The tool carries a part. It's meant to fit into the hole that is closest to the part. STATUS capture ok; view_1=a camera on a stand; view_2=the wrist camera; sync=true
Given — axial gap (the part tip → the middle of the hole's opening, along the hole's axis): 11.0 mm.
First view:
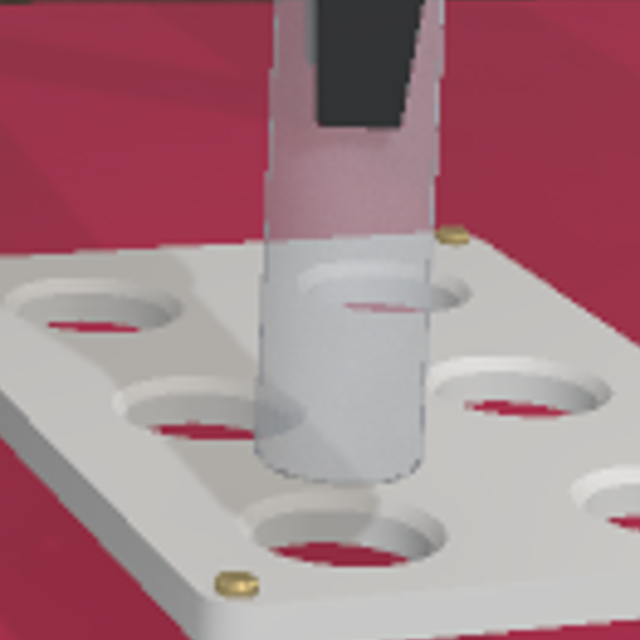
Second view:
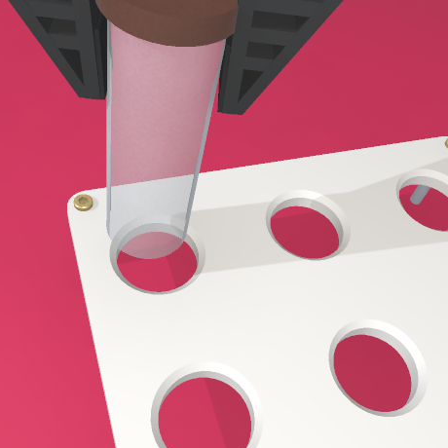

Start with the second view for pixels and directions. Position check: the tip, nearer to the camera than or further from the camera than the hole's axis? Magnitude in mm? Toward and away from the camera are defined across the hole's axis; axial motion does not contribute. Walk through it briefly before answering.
The second view: tip at (147, 227), hole at (158, 252)
The first view: tip at (337, 461), hole at (342, 528)
Let g be the gap along the axis, d the offset away from the second view's camera, and s the offset to the right in the second view
s ≈ -3.9 mm
In the second view it looks 7.4 mm out along the axis: 0.55 g + 0.84 d + 0.02 s = 7.4
In the first view it looks 9.0 mm out along the axis: 0.94 g - 0.04 d + 0.34 s = 9.0
Solving: g = 11.1 mm, d = 1.7 mm
So: Further, 1.7 mm
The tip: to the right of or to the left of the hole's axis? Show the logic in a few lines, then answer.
Tip at (147, 227), hole at (158, 252)
Gap along the axis ≈ 11.0 mm
Pushed straight in, it lands at (146, 247)
Its miss has a component of 12.4 px to the left
Scale that way ≈ 3.19 px/mm
Offset = 12.4 / 3.19 = 3.9 mm
So: Left
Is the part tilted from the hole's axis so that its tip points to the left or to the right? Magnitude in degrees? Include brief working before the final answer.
Tip at (147, 227)
50 mm back along its center line: (160, 99)
If it were straight, that would be at (153, 99)
The difference has a component of 7.3 px to the right
At about 4.43 px/mm, that's 7.3 / 4.43 = 1.6 mm
Its tail end leans asin(1.6 / 50) = 2° that way, so its tip points to the left
So: Left, 2°
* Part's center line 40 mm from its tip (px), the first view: (351, 182)
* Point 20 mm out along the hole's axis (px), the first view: (349, 391)
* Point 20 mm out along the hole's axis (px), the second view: (161, 214)
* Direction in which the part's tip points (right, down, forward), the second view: [-0.18, 0.58, 0.79]
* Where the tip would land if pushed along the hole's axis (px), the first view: (333, 537)
